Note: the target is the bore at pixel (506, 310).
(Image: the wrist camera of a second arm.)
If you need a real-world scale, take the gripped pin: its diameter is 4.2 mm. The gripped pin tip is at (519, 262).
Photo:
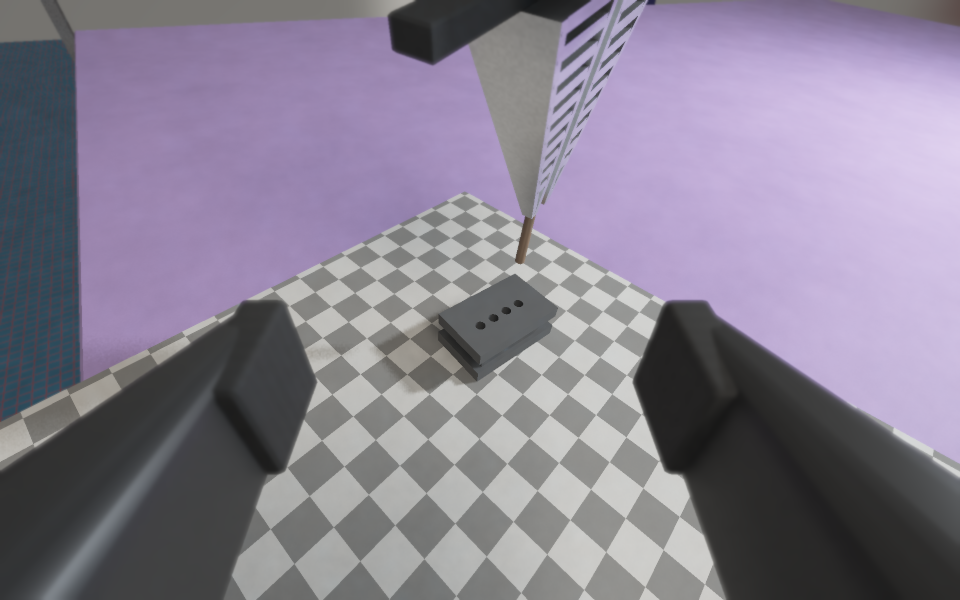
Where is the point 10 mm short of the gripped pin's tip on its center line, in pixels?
(524, 241)

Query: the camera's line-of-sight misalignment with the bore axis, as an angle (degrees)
44

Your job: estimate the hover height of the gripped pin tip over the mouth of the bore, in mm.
27

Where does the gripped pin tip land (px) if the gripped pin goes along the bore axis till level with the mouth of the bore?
(510, 306)

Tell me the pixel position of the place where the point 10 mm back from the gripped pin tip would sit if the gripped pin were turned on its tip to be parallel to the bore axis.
(523, 243)

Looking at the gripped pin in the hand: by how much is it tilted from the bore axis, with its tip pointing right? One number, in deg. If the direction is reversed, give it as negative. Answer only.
-2

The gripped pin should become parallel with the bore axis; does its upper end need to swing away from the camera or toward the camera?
toward

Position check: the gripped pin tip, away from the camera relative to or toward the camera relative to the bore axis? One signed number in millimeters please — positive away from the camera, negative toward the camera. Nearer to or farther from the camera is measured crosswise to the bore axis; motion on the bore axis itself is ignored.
3
